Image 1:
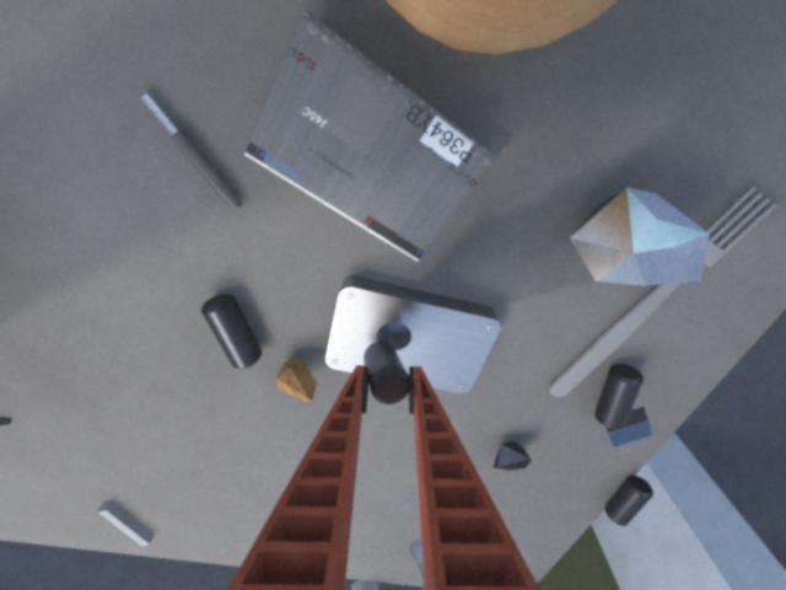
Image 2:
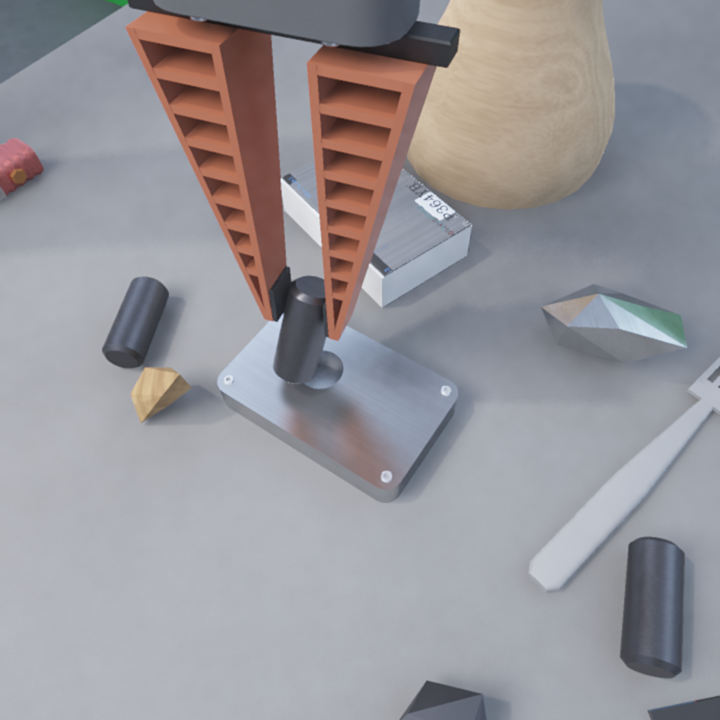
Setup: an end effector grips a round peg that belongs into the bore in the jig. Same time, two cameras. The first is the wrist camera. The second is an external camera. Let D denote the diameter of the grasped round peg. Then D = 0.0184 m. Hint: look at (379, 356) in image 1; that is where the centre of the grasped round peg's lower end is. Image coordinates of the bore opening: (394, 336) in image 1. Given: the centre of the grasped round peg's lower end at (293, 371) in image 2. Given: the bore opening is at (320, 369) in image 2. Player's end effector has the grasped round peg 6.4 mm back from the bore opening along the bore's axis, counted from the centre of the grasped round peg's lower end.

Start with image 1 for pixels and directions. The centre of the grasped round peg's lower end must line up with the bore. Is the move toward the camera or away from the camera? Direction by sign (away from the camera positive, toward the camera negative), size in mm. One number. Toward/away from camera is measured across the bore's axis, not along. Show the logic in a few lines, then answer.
Image 1: tip at (379, 356), bore at (394, 336)
Image 2: tip at (293, 371), bore at (320, 369)
Let g be the gap along the axis, d the offset away from image 1's camera, and s the offset to the right in image 1
s ≈ -7.7 mm
In image 1 it looks 10.7 mm out along the axis: 0.6 g + 0.8 d + 0.03 s = 10.7
In image 2 it looks 0.4 mm out along the axis: 0.55 g - 0.72 d - 0.42 s = 0.4
Solving: g = 6.4 mm, d = 8.8 mm
Answer: -8.8
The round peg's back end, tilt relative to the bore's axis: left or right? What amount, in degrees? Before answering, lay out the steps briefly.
Tip at (379, 356)
30 mm back along its center line: (387, 376)
If it were straight, that would be at (377, 396)
The difference has a component of 9.2 px right
At about 2.09 px/mm, that's 9.2 / 2.09 = 4.4 mm
Its back end leans asin(4.4 / 30) = 8° that way, so its tip points left
Answer: right, 8°
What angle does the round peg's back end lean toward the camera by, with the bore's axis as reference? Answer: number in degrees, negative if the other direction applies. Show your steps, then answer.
If it were straight, the round peg would be seen about 40° from end-on
It's seen about 19° from end-on
Its back end leans 40 - 19 = 21° toward the camera, so its tip points away from the camera
Answer: 21
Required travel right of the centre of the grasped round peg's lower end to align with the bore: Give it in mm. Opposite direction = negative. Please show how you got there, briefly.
Tip at (379, 356), bore at (394, 336)
Gap along the axis ≈ 6.4 mm
Pushed straight in, it lands at (380, 349)
Its miss has a component of 13.6 px left
Scale that way ≈ 1.77 px/mm
Offset = 13.6 / 1.77 = 7.7 mm
Answer: 7.7
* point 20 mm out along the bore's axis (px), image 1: (393, 360)
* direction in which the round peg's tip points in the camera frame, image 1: [-0.15, -0.15, 0.98]
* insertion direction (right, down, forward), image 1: [0.01, -0.50, 0.87]
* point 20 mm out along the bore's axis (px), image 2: (316, 341)
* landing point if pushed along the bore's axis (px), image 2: (295, 380)
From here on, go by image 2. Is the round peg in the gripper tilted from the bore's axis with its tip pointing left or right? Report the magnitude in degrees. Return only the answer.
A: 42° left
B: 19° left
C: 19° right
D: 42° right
B
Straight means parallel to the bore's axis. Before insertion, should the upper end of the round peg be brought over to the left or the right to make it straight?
left
